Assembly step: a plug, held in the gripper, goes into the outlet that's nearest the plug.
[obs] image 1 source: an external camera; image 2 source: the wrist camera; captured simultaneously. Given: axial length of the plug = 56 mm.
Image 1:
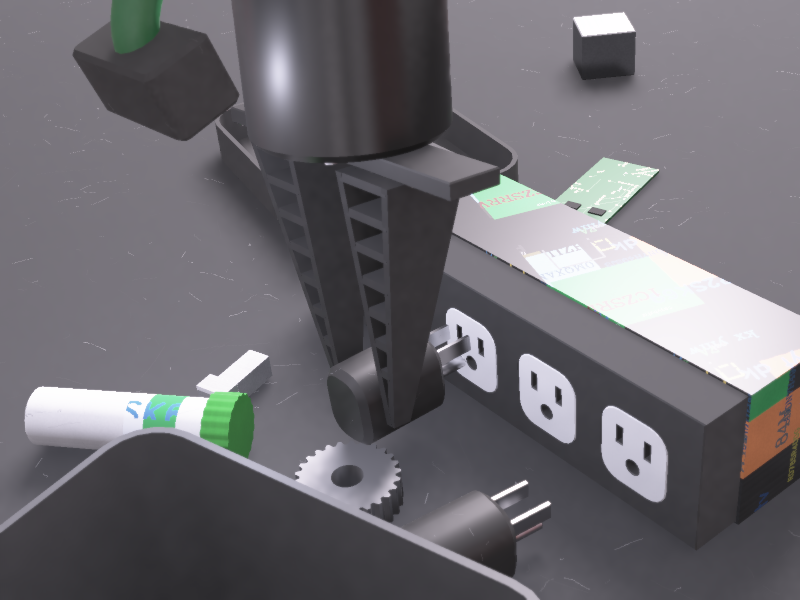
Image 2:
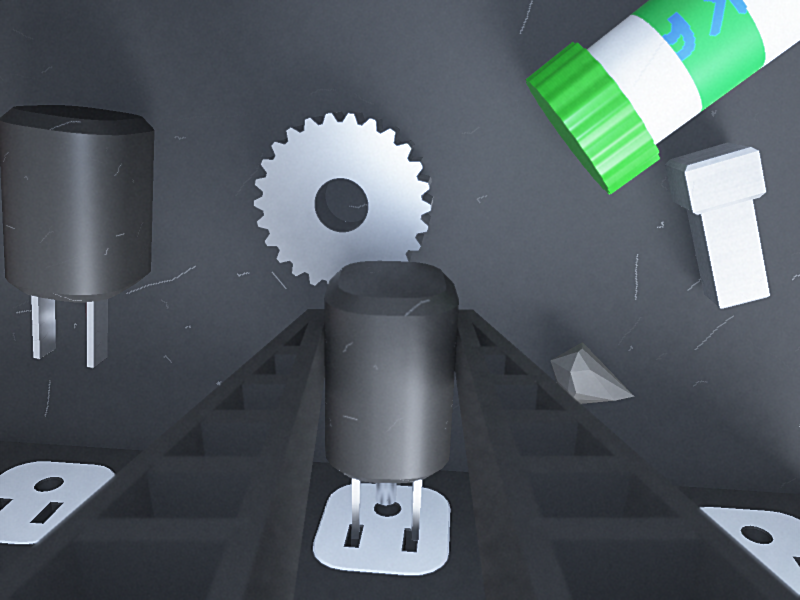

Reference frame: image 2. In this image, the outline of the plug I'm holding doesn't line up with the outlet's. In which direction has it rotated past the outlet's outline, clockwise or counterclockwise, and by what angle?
Counterclockwise, 6.0°.

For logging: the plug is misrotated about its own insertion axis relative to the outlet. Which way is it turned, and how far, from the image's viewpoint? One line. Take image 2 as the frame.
counterclockwise 6.0 degrees

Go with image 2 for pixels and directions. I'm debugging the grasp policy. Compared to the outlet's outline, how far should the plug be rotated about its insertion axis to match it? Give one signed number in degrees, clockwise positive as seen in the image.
6.0°

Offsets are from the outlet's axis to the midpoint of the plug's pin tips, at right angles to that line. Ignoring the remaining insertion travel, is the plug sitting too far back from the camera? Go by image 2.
No.

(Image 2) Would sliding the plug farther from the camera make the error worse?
No
